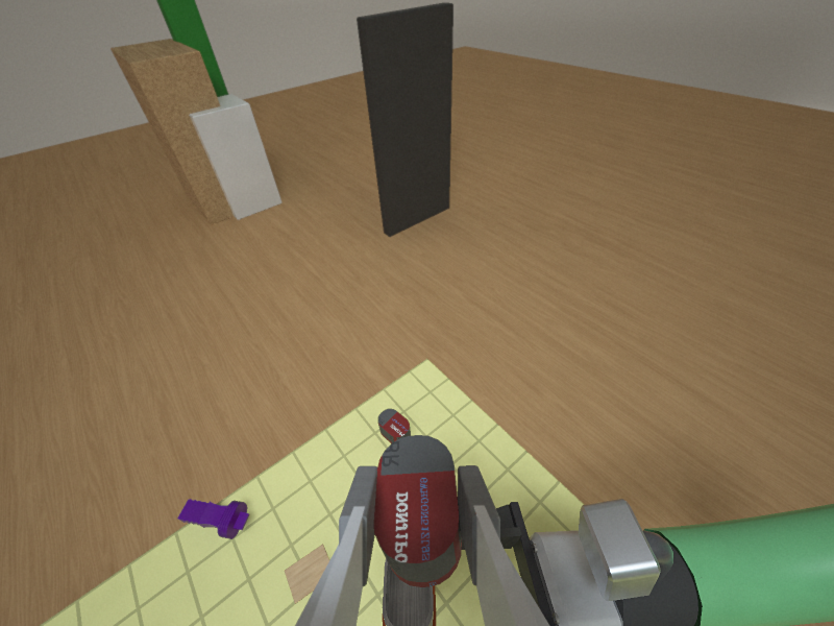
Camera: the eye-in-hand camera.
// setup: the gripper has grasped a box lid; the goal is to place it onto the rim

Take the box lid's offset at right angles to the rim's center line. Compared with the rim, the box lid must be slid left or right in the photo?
Left
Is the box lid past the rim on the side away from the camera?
Yes
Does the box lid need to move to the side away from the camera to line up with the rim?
No
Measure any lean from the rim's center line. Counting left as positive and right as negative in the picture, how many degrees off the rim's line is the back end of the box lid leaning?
5°
